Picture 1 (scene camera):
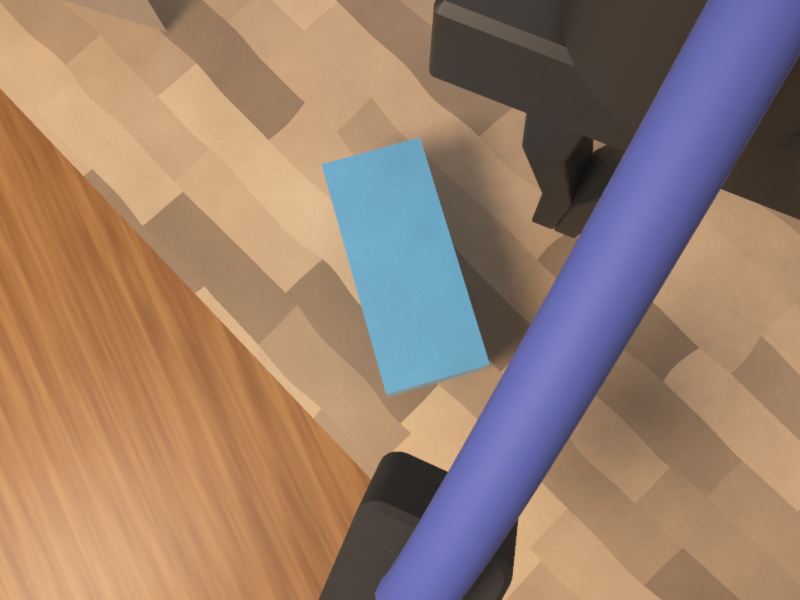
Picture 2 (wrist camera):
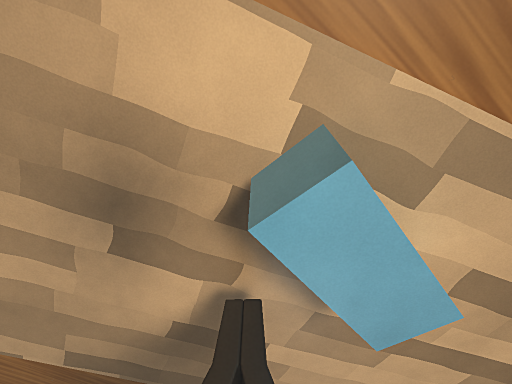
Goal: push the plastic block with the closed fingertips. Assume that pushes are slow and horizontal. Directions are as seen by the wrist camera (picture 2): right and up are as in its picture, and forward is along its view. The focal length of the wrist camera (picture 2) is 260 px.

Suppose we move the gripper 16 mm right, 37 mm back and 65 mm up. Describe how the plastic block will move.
It slides, and turns clockwise by about 25° (seen from above).

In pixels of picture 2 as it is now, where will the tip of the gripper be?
[282, 185]

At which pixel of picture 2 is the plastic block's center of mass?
[351, 243]

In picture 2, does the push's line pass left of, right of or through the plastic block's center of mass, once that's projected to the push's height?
Left of it

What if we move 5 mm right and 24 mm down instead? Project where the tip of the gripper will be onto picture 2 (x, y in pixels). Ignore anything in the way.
[254, 361]

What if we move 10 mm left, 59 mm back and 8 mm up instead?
[200, 382]
